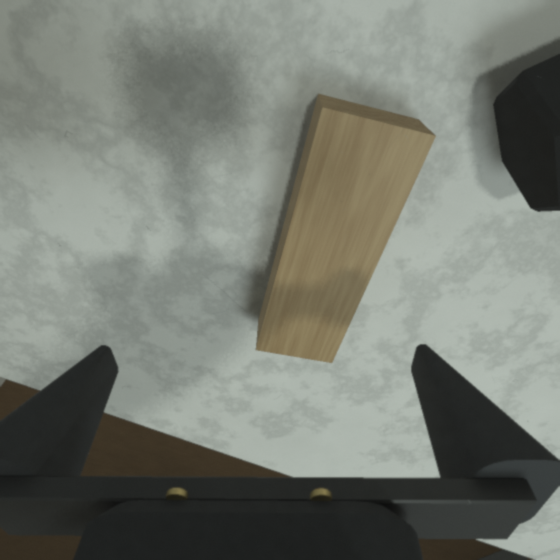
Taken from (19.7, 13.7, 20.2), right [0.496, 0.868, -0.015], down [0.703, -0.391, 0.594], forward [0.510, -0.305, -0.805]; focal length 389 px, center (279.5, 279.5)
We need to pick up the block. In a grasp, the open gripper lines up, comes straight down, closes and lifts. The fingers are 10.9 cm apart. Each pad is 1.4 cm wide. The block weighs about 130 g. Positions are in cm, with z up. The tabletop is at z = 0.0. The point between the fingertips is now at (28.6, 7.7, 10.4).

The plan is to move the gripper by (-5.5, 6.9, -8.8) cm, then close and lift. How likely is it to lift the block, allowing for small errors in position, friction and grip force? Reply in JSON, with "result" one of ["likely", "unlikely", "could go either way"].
{"result": "unlikely"}

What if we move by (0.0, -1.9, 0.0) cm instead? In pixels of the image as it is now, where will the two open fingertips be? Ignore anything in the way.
(79, 373) and (365, 373)

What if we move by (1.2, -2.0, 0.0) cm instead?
(98, 391) and (373, 391)
